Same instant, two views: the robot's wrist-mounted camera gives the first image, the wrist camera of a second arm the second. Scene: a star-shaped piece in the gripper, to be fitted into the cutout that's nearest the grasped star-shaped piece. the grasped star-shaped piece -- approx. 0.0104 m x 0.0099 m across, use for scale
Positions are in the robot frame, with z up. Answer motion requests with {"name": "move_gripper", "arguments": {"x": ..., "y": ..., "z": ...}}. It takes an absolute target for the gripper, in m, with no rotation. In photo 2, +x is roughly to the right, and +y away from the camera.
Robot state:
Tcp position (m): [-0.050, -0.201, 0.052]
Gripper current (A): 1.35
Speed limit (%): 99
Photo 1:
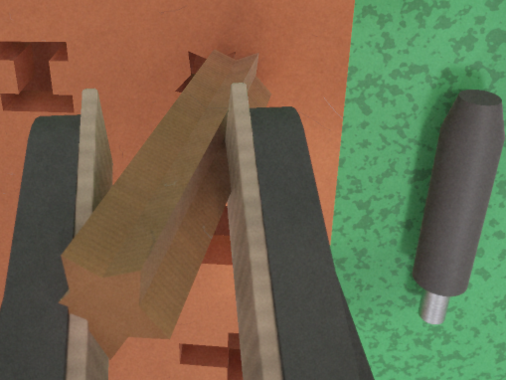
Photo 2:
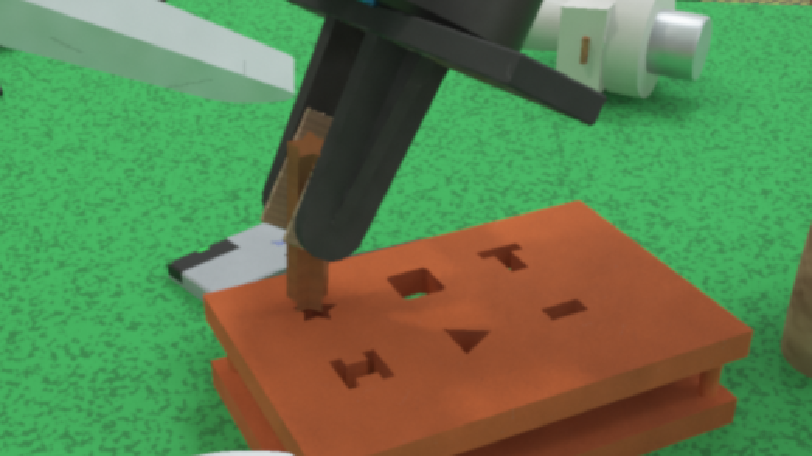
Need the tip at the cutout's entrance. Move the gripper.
{"name": "move_gripper", "arguments": {"x": -0.048, "y": -0.204, "z": 0.051}}
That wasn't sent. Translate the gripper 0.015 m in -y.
{"name": "move_gripper", "arguments": {"x": -0.050, "y": -0.216, "z": 0.052}}
